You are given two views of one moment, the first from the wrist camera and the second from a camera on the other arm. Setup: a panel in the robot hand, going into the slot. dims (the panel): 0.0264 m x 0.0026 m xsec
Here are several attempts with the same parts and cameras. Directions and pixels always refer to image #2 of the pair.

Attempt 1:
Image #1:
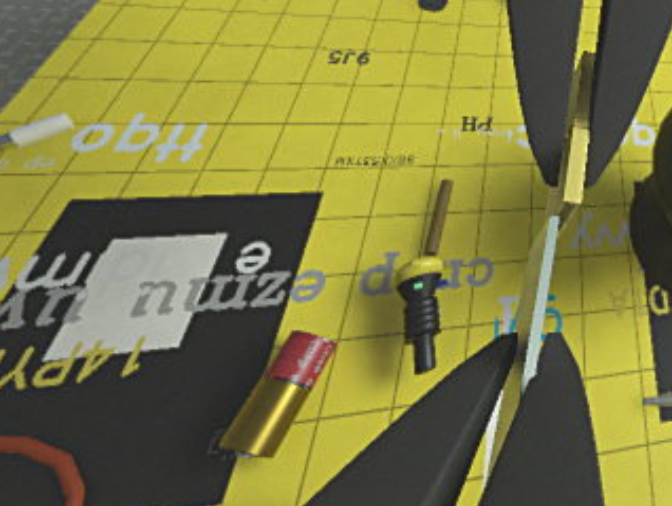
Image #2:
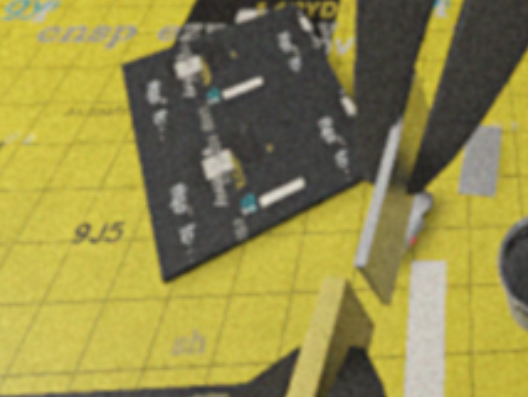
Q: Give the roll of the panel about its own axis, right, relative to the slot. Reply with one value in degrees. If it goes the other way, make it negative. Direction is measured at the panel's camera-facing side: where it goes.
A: -1.3
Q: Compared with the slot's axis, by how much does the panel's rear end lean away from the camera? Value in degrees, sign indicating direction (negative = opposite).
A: -2.3
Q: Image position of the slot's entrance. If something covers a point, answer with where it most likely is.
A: (351, 302)
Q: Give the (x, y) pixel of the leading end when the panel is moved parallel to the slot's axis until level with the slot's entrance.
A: (369, 305)

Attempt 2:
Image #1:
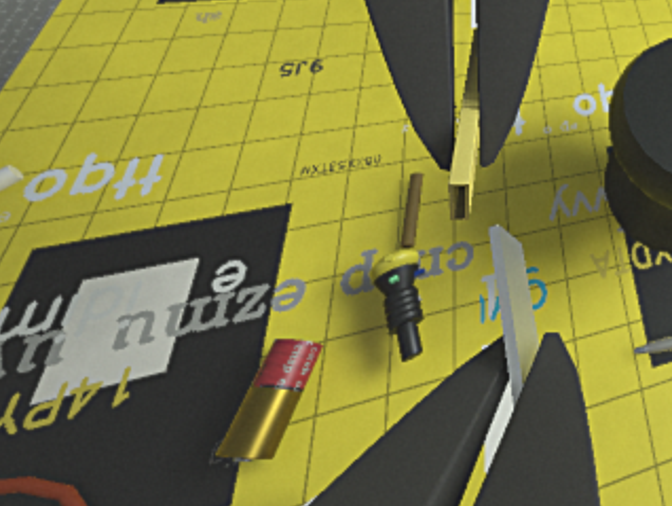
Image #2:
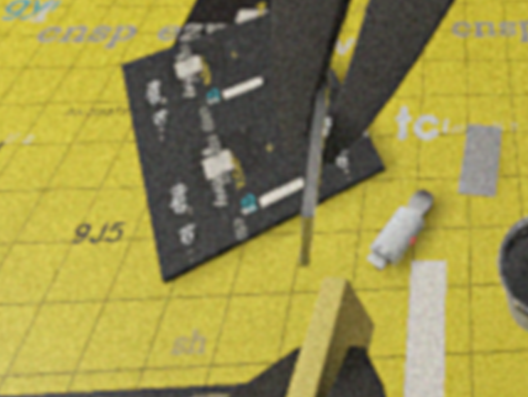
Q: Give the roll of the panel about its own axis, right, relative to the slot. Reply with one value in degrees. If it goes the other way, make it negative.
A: 17.8
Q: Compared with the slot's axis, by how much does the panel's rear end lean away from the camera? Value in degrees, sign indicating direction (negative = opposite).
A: 5.7
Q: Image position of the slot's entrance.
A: (351, 302)
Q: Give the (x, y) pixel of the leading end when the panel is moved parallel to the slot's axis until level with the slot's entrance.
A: (289, 291)

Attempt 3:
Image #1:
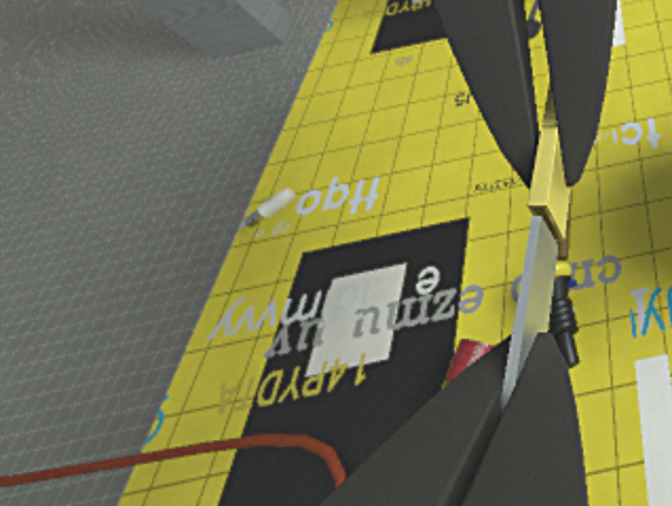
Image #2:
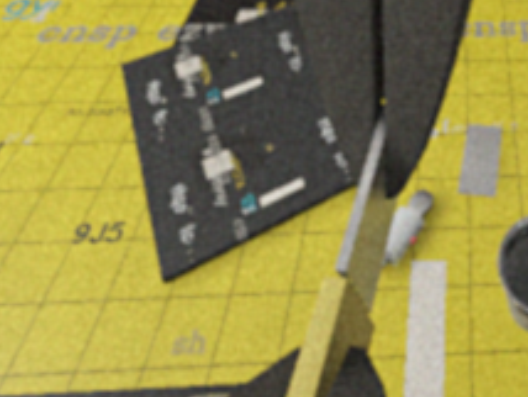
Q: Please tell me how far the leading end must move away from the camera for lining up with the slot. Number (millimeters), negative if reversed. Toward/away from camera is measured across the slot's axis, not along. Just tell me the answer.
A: 0
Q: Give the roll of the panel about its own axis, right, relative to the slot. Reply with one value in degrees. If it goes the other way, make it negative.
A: 0.0
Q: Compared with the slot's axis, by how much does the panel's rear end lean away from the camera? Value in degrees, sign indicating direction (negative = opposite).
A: 0.0
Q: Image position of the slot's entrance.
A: (351, 302)
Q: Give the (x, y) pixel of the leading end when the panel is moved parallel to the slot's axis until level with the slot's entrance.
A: (351, 302)

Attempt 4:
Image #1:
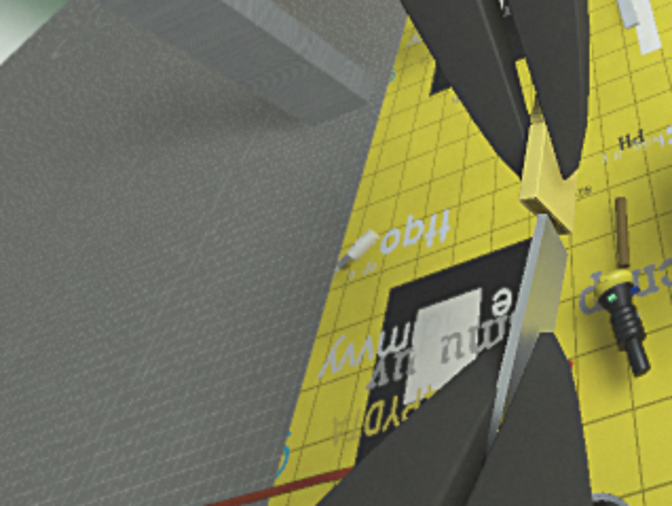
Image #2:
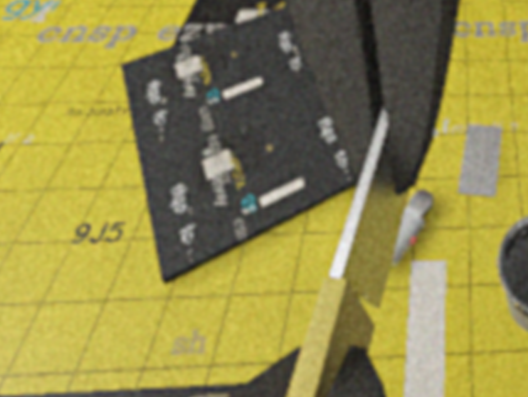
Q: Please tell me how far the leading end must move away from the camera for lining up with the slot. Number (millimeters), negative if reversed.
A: -4
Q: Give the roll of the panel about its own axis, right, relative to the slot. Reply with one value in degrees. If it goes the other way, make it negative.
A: -7.1
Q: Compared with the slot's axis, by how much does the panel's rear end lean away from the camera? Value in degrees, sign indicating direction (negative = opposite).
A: -7.3
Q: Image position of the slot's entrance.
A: (351, 302)
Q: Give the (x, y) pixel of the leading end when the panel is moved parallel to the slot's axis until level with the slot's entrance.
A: (352, 309)

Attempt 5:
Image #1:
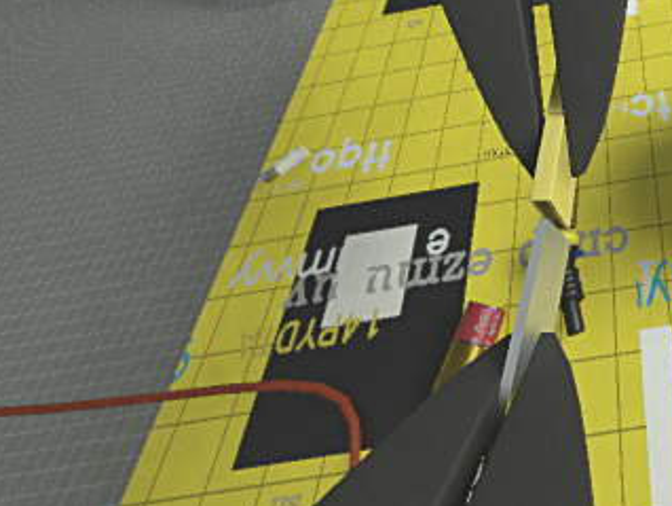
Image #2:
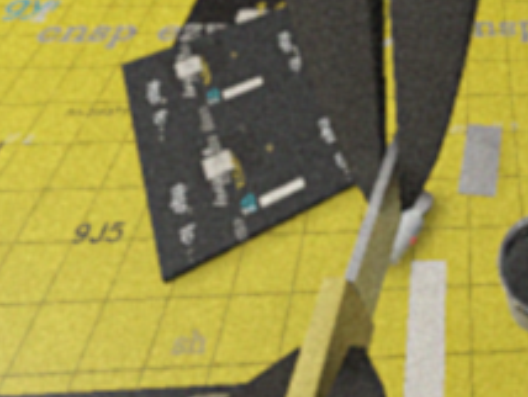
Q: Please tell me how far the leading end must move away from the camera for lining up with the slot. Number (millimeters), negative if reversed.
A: -6
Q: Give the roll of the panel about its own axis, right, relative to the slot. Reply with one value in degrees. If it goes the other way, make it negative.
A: 3.5
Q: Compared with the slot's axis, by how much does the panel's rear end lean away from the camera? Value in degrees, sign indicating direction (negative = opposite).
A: 0.0
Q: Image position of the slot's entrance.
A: (351, 302)
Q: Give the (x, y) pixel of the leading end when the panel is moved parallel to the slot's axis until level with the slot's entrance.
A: (356, 312)

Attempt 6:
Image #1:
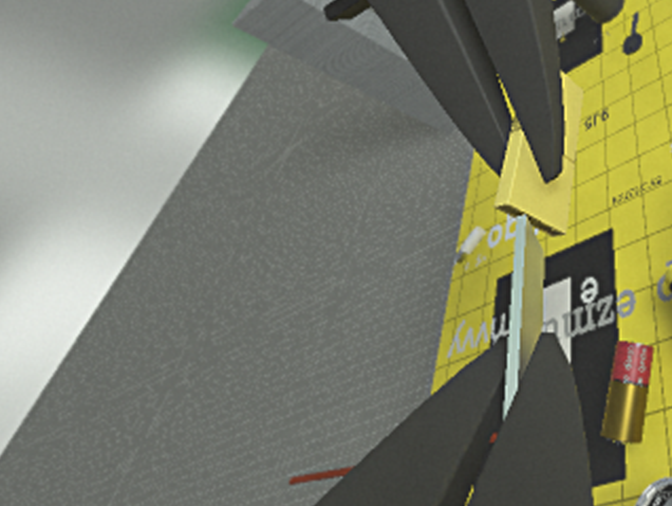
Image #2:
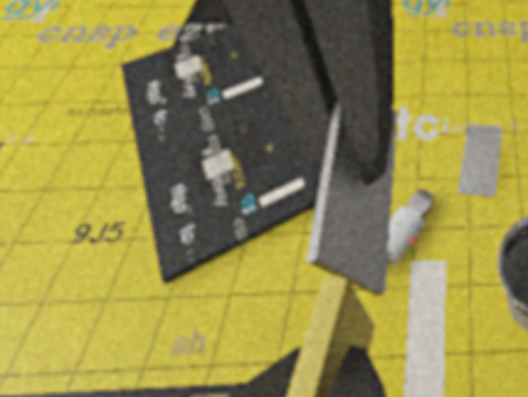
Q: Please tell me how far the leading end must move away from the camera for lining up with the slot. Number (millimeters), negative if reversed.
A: 1
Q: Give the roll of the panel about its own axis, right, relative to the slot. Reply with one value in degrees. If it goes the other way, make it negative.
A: -25.3
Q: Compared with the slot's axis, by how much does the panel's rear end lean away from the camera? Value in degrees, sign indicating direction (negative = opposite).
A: 3.0
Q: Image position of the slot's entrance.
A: (351, 302)
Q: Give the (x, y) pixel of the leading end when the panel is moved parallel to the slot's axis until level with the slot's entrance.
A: (342, 299)
